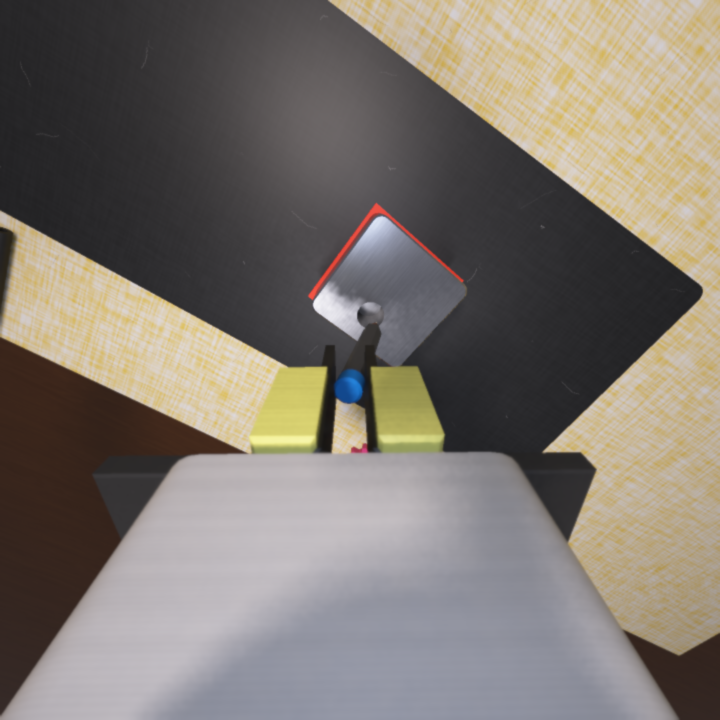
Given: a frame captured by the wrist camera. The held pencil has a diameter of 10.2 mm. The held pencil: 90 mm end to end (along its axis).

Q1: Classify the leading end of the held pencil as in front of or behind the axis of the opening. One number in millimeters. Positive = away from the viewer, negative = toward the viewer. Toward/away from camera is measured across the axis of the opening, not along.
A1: 4
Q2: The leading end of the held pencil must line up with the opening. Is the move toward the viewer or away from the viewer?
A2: Toward
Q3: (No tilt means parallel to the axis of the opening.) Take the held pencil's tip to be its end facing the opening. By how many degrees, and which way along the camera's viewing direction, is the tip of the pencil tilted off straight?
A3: 5° away from the camera
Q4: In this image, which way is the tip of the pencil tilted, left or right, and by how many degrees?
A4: Right, 9 degrees
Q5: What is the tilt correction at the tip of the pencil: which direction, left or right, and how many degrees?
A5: Left, 9°
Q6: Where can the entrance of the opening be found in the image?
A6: [370, 315]
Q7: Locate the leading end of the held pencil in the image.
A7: [376, 322]
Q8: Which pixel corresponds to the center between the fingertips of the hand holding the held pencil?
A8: [350, 371]
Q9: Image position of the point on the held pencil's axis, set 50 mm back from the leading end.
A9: [363, 352]
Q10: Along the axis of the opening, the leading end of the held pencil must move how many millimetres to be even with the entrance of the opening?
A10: 4 mm
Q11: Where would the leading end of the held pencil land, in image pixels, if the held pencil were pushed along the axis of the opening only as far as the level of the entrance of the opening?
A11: [375, 320]
